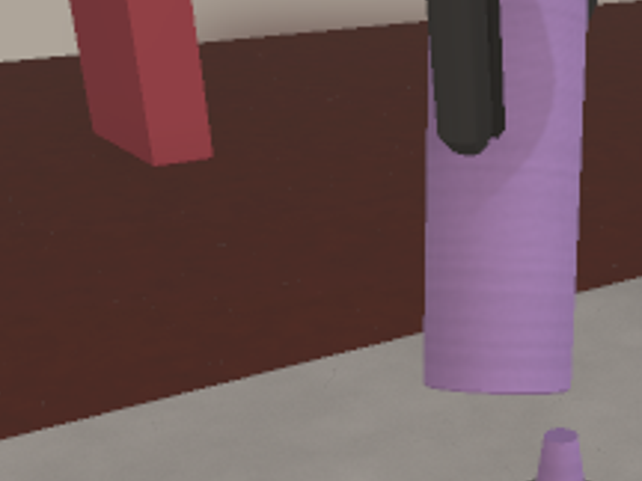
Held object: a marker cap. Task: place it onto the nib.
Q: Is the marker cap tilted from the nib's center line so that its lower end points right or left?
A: left
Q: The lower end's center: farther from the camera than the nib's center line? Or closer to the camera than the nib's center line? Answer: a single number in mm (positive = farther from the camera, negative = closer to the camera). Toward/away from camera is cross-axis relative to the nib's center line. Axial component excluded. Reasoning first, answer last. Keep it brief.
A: Lower end at [497, 387], nib at [560, 435]
Gap along the axis ≈ 4.1 mm
Pushed straight on, it lands at [497, 421]
Its miss has a component of 14.0 px farther from the camera
Scale that way ≈ 4.04 px/mm
Offset = 14.0 / 4.04 = 3.5 mm
So: +3.5
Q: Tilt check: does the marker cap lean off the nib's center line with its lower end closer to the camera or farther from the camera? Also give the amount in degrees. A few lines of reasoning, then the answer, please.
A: If it were straight, the marker cap would be seen about 66° from end-on
It's seen about 85° from end-on
Its top leans 85 - 66 = 19° farther from the camera, so its lower end points closer to the camera
So: closer, 19°
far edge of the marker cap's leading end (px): [498, 381]
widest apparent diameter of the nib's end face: 34 px
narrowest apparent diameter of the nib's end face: 15 px
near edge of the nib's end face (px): [561, 443]
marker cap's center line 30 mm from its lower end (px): [505, 98]
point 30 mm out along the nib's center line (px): [565, 153]
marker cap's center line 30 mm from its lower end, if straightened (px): [492, 101]
